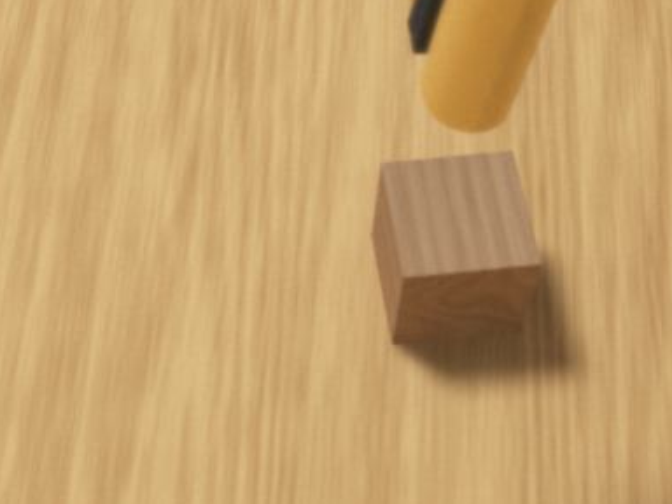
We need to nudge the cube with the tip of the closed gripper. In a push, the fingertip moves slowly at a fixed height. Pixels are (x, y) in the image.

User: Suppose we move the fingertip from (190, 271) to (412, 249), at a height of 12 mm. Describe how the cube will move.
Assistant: It slides along with almost no turn.
